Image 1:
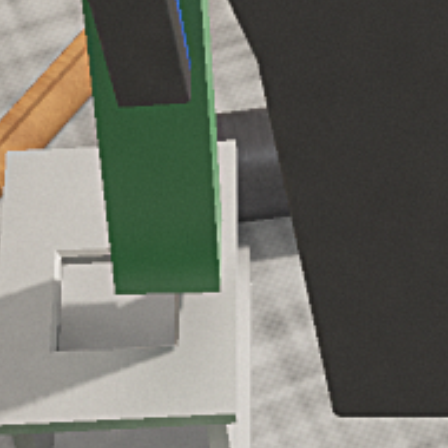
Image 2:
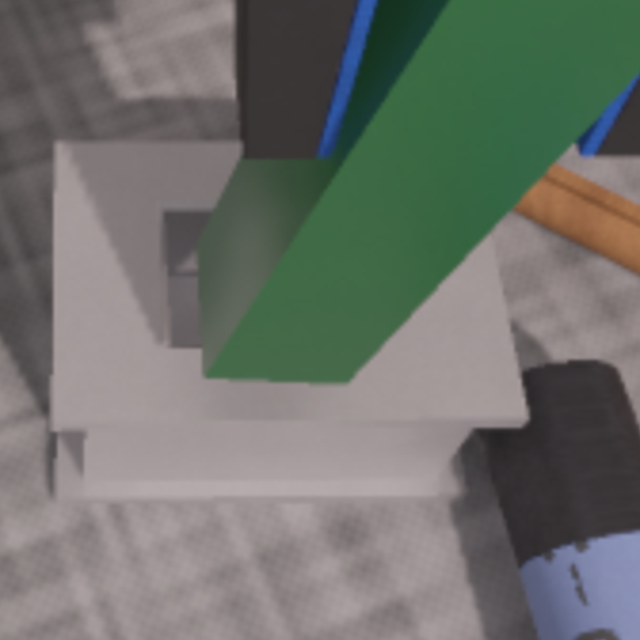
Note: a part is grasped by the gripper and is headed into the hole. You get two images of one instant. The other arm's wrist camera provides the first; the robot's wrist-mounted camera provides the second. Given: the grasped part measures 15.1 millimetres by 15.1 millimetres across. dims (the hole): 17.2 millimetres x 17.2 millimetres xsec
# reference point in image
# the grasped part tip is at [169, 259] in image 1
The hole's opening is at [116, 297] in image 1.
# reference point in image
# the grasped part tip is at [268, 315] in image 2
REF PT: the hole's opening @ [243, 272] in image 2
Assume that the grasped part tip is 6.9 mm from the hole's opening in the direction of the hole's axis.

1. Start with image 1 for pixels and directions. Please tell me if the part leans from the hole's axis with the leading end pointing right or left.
Left
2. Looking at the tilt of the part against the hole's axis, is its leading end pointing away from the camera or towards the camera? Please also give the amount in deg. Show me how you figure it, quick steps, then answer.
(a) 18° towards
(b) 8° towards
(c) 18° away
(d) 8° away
If it were straight, the part would be seen about 38° from end-on
It's seen about 46° from end-on
Its rear end leans 46 - 38 = 8° away from the camera, so its leading end points towards the camera
=> b
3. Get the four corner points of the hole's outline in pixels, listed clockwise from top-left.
[60, 254], [175, 248], [173, 342], [55, 348]
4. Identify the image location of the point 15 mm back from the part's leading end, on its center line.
[163, 183]
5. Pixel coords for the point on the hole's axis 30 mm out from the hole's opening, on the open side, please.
[88, 167]
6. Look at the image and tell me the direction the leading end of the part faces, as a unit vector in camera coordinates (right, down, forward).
[-0.02, 0.68, 0.73]
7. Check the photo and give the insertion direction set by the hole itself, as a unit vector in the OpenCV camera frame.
[0.01, 0.57, 0.82]
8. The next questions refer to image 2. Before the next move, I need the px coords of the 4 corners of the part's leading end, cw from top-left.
[200, 252], [325, 259], [338, 381], [207, 375]
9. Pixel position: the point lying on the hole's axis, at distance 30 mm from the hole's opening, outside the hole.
[277, 126]
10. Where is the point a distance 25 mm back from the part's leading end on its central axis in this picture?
[343, 206]
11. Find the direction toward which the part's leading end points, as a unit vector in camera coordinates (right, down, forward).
[-0.16, 0.51, 0.84]
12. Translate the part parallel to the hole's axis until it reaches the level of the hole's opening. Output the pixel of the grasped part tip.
[260, 342]
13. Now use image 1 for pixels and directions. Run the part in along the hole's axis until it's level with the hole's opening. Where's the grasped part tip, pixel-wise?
[174, 287]
